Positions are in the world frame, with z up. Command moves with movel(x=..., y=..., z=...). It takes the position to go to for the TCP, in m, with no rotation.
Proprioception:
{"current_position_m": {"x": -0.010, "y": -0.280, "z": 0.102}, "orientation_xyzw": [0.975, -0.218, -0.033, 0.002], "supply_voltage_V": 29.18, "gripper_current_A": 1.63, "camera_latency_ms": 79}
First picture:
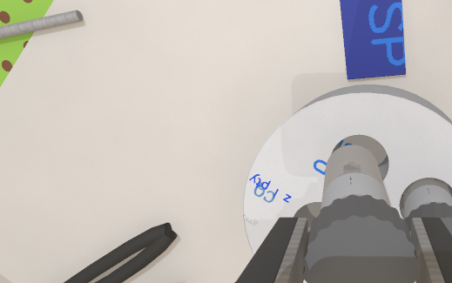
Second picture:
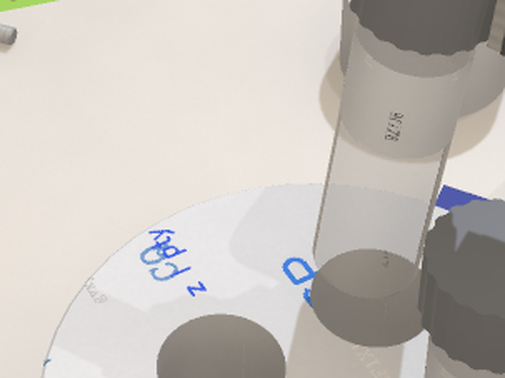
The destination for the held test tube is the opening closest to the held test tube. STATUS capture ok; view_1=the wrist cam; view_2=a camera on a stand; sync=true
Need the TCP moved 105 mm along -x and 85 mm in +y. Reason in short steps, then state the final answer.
Now at {"x": -0.010, "y": -0.280, "z": 0.102}
Move by {"x": -0.105, "y": 0.085, "z": 0.000}
x: -0.010 - 0.105 = -0.115
y: -0.280 + 0.085 = -0.195
z: 0.102 + 0.000 = 0.102
Answer: movel(x=-0.115, y=-0.195, z=0.102)
